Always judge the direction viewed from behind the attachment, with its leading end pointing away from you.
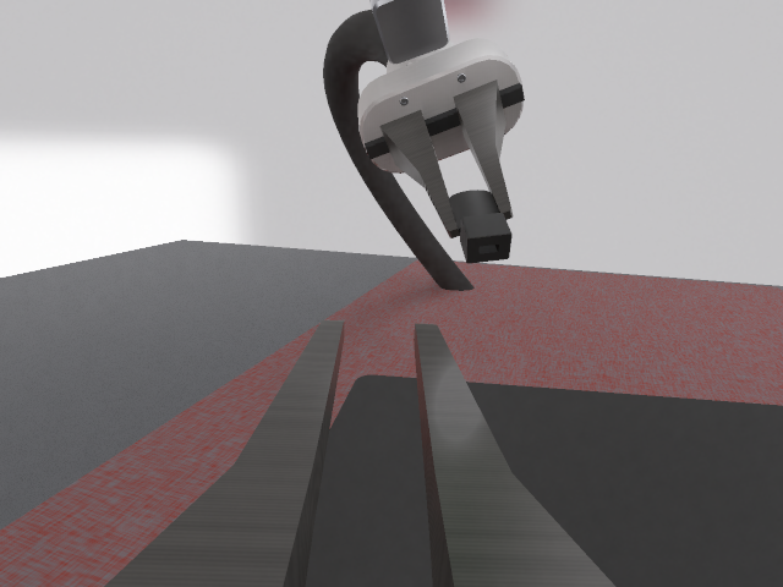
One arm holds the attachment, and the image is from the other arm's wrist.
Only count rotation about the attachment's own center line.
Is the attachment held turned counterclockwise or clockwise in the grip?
counterclockwise
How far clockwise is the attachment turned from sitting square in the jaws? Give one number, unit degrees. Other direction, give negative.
-15.8
